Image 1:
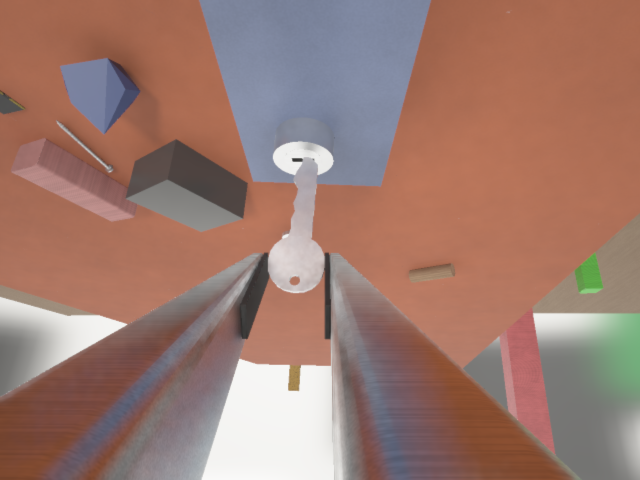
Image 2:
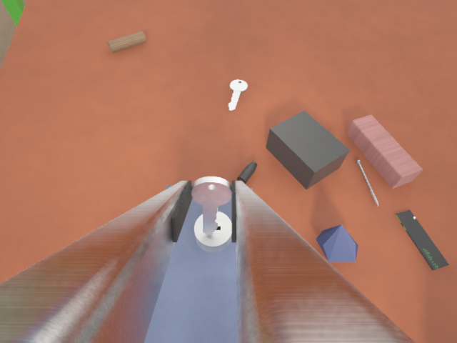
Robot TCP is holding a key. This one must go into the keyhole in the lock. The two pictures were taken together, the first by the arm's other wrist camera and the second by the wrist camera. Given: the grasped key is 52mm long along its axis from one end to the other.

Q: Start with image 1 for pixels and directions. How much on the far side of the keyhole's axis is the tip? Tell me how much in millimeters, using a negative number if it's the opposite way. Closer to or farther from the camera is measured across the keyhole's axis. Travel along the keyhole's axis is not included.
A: -4.5

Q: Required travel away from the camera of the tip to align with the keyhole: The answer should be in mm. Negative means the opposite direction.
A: +4.5

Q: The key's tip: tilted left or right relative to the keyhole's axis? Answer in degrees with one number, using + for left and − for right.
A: -2

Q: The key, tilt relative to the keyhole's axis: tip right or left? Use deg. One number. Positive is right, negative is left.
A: +2

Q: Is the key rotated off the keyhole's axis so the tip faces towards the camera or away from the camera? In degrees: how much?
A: 7 degrees towards

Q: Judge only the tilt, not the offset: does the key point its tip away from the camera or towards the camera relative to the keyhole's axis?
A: towards
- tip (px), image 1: (307, 158)
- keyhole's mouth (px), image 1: (303, 160)
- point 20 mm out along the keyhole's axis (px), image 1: (300, 204)
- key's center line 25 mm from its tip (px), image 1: (301, 219)
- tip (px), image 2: (210, 233)
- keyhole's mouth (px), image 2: (213, 227)
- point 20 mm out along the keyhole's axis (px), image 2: (212, 213)
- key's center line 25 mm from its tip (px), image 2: (211, 210)
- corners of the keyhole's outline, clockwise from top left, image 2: (206, 225), (220, 226), (220, 230), (205, 229)
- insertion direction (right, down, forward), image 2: [-0.04, 0.56, 0.83]
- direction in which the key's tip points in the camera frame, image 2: [-0.08, 0.65, 0.76]
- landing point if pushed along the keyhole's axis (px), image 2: (210, 234)
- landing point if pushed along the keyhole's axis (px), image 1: (307, 153)
